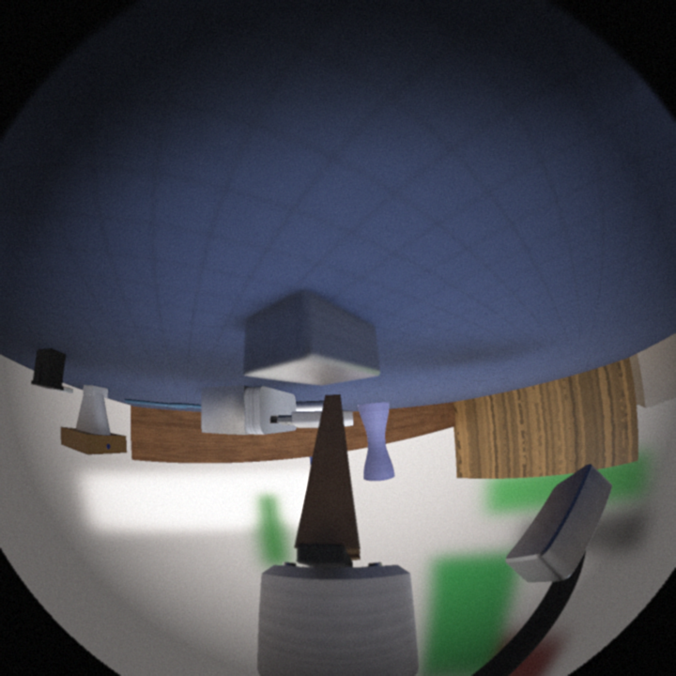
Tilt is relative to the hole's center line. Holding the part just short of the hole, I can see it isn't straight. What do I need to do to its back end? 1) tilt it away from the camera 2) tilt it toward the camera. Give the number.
2

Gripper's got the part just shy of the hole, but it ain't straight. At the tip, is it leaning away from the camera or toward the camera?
Toward

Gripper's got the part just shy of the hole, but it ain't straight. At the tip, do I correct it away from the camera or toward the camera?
Away

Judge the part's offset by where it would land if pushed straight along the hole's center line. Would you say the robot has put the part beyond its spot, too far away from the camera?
No
